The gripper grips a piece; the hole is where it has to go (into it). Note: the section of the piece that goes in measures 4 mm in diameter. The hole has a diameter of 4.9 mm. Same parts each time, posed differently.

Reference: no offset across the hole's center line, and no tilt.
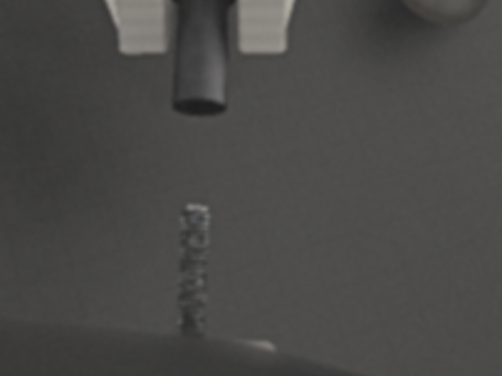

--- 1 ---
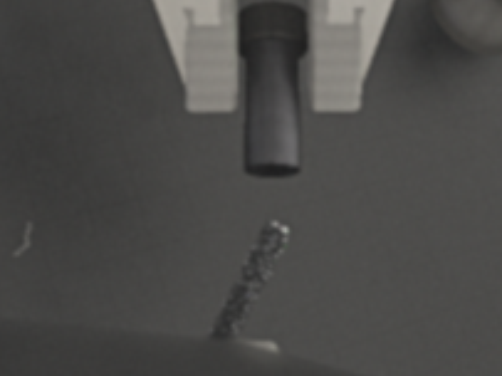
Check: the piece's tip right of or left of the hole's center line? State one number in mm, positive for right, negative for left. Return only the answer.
0.8

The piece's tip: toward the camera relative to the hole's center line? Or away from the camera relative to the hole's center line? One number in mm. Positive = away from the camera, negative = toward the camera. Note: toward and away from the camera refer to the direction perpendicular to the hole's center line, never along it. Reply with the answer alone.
1.6

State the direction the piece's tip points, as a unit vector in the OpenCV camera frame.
[0.46, -0.81, 0.36]

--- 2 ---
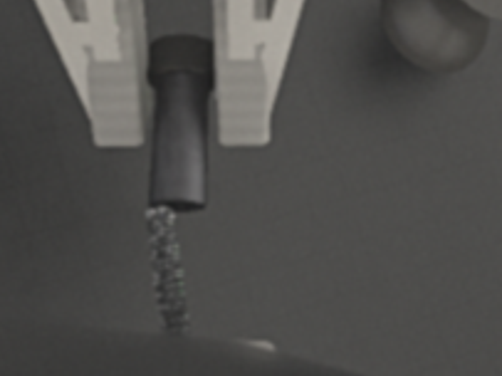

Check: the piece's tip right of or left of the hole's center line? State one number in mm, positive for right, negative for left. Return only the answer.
-2.4

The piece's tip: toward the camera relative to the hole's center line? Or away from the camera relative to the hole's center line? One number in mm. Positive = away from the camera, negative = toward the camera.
0.3

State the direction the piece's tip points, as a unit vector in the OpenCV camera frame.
[-0.18, -0.90, 0.39]
